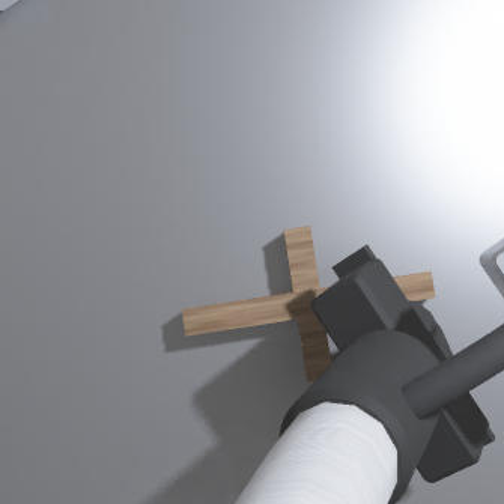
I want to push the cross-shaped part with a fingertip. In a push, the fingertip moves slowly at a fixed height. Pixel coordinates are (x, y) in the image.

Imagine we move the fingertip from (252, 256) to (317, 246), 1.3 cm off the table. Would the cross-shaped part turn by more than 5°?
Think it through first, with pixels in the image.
In the image, it goes mostly right.
The center of mass is at (308, 303).
The push's line passes above the center of mass.
Pushing right, above the center of mass, turns it clockwise.
Answer: Yes.
